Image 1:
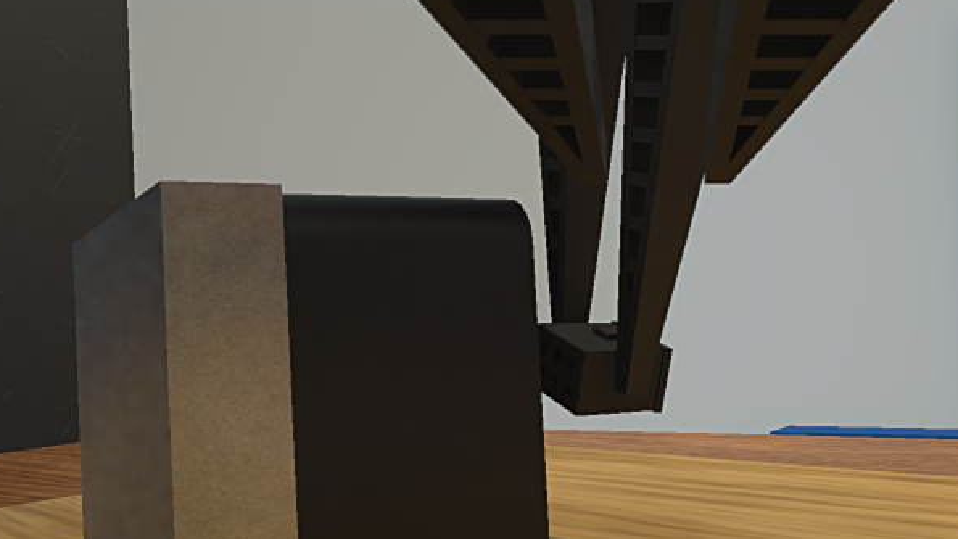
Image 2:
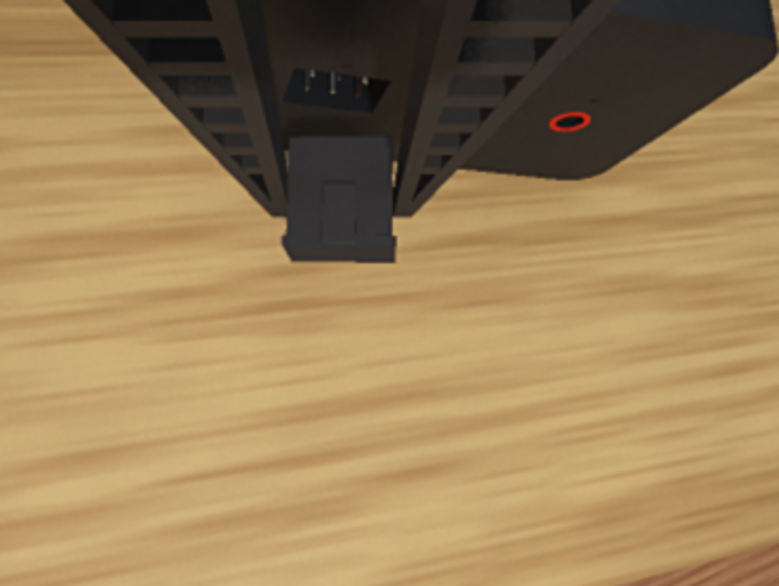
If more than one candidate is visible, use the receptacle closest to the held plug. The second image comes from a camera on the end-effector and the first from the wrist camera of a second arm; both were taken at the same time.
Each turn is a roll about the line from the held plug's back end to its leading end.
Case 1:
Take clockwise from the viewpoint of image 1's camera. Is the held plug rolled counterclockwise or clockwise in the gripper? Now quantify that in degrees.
clockwise, 4 deg
